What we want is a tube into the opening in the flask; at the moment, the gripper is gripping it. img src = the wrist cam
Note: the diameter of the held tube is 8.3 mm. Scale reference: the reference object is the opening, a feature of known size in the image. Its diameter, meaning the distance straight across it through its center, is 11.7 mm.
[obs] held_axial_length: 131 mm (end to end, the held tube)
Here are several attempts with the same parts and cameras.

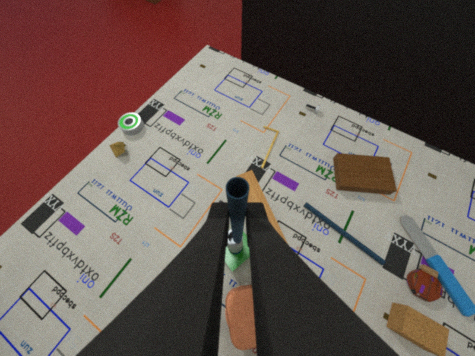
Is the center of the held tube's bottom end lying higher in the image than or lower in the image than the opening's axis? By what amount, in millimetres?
lower, 2.3 mm
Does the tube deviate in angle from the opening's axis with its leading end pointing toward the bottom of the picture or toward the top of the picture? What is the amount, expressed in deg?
0 deg
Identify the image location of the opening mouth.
(234, 237)
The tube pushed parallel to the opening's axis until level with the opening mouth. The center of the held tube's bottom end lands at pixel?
(237, 239)
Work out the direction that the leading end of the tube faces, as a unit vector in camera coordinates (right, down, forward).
[0.00, 0.40, 0.92]

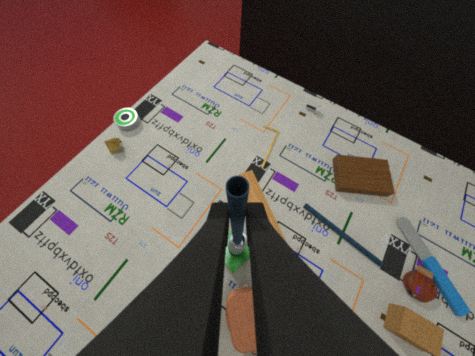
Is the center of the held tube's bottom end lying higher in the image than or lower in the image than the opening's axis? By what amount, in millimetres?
lower, 0.5 mm
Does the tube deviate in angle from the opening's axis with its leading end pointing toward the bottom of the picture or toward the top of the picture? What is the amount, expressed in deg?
down, 1 deg
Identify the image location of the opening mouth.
(238, 239)
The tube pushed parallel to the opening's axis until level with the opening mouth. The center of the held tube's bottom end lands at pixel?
(237, 240)
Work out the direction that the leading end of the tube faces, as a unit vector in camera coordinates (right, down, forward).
[0.00, 0.41, 0.91]

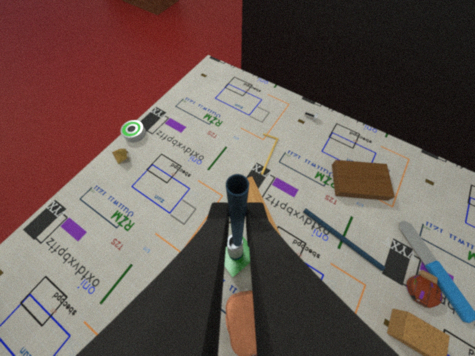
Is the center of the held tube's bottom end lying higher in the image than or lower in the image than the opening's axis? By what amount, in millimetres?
lower, 1.3 mm
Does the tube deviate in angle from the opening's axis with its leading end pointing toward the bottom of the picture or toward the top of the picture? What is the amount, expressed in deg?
0 deg
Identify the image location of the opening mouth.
(234, 242)
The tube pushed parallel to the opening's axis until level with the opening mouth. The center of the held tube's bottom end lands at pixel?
(237, 243)
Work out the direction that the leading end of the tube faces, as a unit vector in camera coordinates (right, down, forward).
[0.00, 0.43, 0.90]

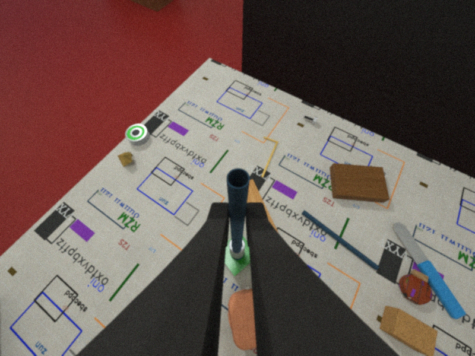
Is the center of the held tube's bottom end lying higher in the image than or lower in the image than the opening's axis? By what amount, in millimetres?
lower, 6.3 mm
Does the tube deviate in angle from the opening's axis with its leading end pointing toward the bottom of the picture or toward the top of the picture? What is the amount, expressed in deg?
down, 5 deg
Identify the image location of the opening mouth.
(237, 245)
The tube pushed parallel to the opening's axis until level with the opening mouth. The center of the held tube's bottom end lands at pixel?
(236, 251)
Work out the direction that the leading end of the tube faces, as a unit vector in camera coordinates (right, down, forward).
[-0.01, 0.49, 0.87]

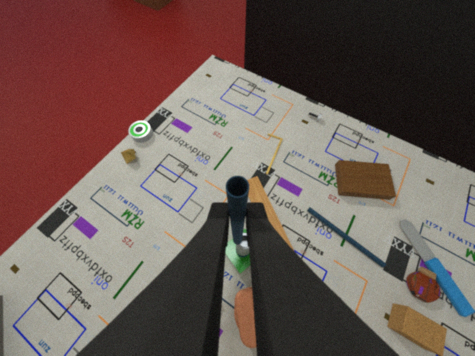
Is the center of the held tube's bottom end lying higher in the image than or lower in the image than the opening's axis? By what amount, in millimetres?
lower, 2.2 mm
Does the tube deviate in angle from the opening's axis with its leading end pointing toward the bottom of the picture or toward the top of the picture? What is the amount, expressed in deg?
0 deg
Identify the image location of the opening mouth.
(244, 240)
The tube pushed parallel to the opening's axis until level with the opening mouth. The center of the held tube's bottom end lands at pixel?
(237, 243)
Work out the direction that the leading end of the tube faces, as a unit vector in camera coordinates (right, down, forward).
[0.00, 0.41, 0.91]

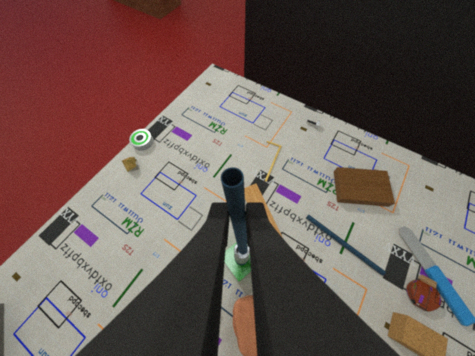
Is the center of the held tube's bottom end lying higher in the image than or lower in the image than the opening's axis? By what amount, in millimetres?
lower, 2.8 mm
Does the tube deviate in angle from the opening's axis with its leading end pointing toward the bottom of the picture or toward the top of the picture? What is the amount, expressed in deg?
down, 4 deg
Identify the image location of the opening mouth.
(241, 250)
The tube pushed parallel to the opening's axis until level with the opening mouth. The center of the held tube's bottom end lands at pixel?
(242, 253)
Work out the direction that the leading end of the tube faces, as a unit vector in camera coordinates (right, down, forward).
[0.05, 0.49, 0.87]

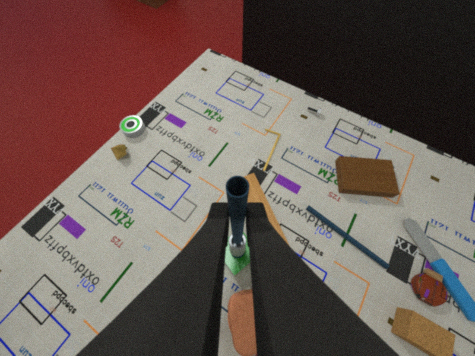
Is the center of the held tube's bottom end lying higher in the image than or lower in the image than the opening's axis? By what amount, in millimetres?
0.0 mm
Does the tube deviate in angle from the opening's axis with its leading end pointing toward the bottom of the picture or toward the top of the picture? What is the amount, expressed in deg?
0 deg
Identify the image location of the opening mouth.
(237, 240)
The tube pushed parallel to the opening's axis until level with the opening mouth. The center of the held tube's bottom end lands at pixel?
(237, 240)
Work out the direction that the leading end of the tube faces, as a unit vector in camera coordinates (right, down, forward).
[0.00, 0.41, 0.91]

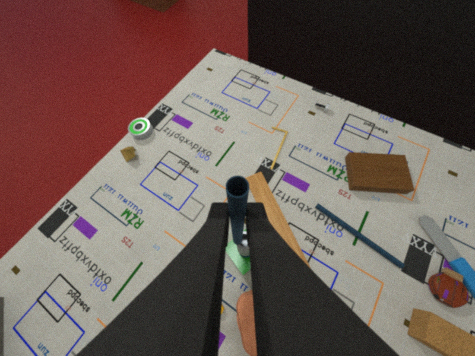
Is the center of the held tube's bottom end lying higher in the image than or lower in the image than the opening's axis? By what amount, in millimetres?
lower, 0.3 mm
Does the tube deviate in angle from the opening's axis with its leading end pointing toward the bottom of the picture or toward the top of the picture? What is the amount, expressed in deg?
0 deg
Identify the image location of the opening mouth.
(244, 240)
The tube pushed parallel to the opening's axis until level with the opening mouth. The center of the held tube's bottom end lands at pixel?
(237, 240)
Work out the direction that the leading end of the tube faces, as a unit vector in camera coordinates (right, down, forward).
[0.00, 0.41, 0.91]
